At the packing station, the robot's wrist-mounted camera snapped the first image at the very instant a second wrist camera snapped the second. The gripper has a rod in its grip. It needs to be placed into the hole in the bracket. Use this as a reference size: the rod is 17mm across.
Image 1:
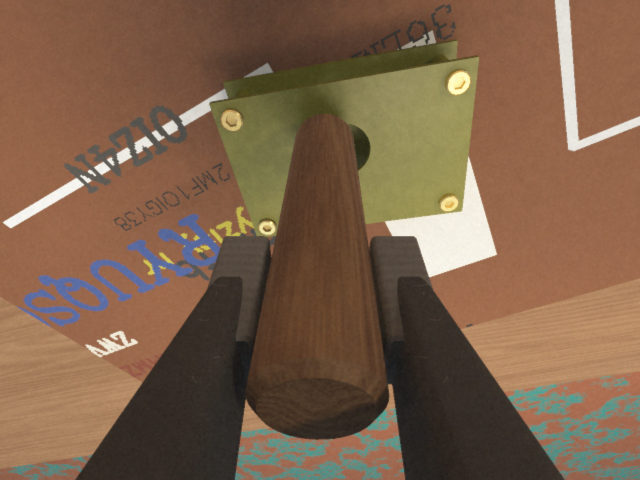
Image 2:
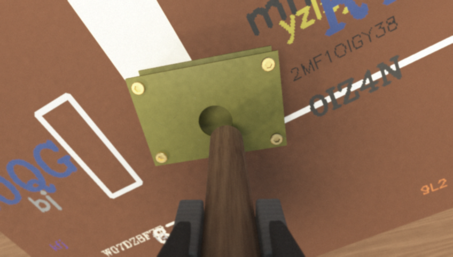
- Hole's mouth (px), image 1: (341, 150)
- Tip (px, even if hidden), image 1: (324, 141)
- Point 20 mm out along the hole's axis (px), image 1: (345, 183)
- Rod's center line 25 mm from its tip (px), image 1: (323, 181)
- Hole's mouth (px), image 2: (215, 121)
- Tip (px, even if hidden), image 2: (226, 138)
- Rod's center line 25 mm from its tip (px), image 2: (227, 166)
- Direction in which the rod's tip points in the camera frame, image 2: [-0.02, -0.45, 0.89]
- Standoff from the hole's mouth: 7.3 mm
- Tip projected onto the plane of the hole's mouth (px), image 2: (226, 132)
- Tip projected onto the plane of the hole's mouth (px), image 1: (324, 130)
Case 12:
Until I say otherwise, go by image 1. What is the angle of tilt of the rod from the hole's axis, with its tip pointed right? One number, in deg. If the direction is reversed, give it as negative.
1
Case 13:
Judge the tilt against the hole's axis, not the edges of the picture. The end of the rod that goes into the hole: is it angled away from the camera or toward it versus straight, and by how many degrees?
Away from the camera, 3°
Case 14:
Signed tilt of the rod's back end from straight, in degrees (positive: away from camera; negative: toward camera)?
-3°
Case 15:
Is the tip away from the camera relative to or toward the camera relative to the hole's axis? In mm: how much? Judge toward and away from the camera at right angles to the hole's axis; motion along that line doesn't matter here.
7.2 mm toward
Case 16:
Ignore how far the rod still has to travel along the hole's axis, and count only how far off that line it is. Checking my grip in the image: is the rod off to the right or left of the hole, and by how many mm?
Left, 5.1 mm
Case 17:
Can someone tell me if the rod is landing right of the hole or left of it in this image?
It's landing left of it.
